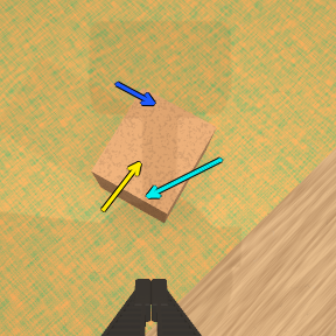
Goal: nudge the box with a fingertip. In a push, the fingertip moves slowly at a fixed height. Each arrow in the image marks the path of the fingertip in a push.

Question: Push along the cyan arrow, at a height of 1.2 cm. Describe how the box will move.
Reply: It slides, and turns clockwise by about 20° (seen from above).
